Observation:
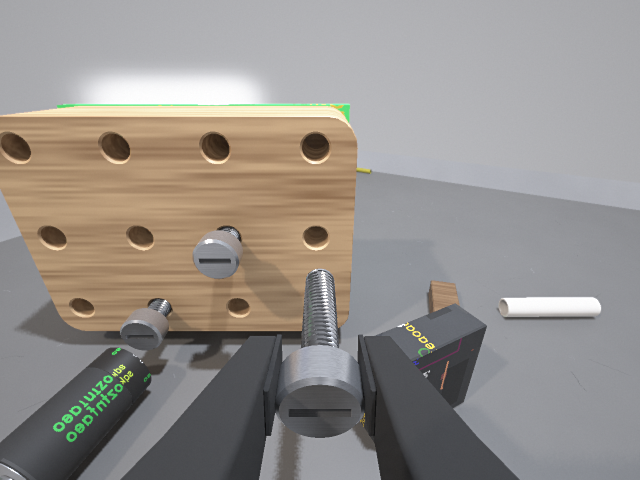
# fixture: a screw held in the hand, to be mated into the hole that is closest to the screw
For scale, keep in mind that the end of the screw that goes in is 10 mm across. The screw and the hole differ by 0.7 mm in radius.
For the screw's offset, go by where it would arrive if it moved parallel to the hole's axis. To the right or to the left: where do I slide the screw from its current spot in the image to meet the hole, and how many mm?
To the left, 1.7 mm
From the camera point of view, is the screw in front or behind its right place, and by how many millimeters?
In front, 5.2 mm
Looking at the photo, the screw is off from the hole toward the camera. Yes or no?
Yes
